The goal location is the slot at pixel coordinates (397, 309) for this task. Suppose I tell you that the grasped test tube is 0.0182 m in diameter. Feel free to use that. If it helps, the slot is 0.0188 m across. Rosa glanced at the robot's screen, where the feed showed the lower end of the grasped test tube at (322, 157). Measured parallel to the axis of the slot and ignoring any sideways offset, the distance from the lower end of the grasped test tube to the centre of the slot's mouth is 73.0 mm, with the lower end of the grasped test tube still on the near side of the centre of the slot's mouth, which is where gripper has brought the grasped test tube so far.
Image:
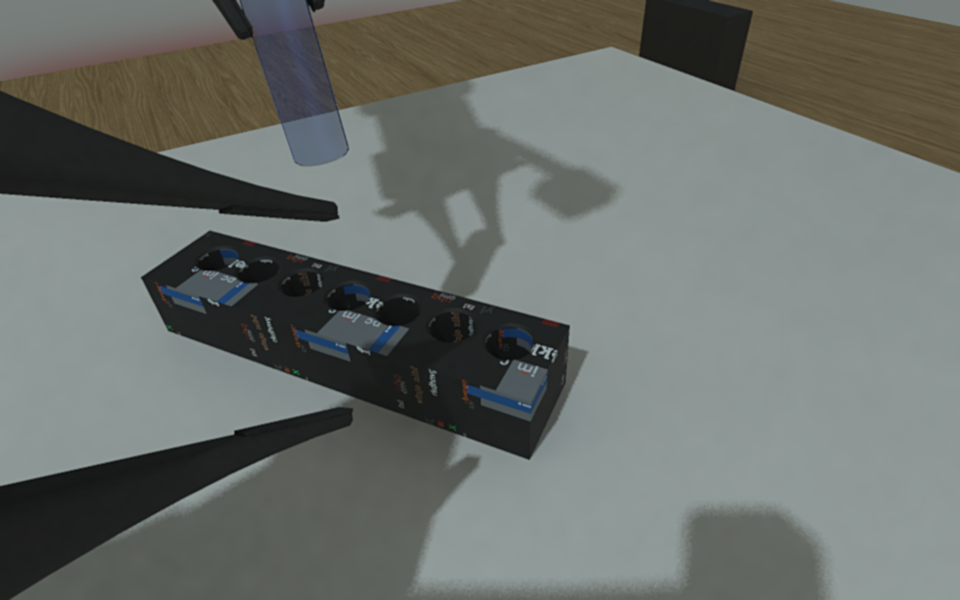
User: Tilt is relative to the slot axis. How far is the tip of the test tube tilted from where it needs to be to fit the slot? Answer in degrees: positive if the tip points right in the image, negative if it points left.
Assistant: +5°
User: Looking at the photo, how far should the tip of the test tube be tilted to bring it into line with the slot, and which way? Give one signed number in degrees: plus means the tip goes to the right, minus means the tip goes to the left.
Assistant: -5°
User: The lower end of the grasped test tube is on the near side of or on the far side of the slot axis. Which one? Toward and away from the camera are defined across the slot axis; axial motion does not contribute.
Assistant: near side
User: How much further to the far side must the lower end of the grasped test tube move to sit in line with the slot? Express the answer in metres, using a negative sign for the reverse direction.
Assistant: +0.0044
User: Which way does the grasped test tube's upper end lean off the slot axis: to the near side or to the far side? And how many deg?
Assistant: far side, 8°
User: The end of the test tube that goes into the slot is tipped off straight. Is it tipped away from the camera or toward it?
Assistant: toward
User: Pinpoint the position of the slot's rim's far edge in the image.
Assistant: (394, 296)
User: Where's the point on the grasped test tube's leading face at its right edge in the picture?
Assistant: (347, 151)
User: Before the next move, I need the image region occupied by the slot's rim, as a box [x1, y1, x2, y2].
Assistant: [375, 295, 420, 324]
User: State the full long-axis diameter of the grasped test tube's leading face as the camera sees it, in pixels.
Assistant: 51 px
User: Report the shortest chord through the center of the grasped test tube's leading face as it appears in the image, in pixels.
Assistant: 14 px
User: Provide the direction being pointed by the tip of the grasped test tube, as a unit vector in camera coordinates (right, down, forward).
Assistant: [0.16, 0.84, 0.53]
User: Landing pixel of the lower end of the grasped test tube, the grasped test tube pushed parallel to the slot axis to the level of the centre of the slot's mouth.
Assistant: (360, 323)
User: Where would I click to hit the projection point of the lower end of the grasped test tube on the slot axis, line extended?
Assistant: (369, 144)
